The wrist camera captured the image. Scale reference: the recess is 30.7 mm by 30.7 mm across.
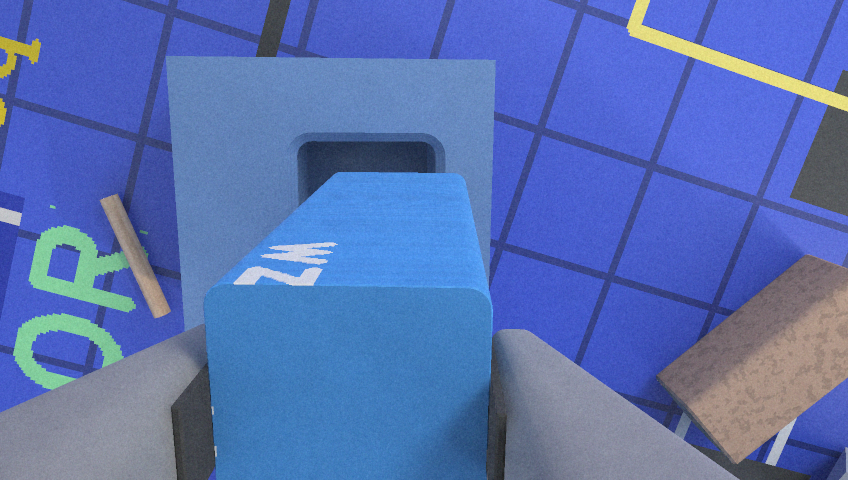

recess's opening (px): (367, 211)
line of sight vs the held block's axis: 14 degrees
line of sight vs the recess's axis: 10 degrees
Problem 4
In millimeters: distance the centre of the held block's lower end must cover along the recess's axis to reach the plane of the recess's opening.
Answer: Hard to tell from nearly end-on: about 0 to 10 mm. A side view would help.
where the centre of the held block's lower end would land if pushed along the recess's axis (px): (396, 233)
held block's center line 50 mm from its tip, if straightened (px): (411, 310)
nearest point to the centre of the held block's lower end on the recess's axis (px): (367, 215)
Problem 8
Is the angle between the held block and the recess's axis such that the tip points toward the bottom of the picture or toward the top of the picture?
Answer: up
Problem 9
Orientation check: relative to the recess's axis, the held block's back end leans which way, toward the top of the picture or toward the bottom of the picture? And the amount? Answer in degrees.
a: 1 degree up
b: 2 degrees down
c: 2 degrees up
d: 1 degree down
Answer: b
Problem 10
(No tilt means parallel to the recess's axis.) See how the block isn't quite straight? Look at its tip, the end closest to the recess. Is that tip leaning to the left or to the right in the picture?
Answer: Right
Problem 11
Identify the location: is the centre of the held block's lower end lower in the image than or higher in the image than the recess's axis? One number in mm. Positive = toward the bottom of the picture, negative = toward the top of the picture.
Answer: 5.2
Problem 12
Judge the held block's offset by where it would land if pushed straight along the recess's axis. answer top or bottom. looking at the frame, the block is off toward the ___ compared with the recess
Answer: bottom
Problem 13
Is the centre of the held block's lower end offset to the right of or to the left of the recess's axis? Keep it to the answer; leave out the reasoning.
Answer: right
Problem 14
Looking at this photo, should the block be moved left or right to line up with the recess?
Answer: It should be moved left.
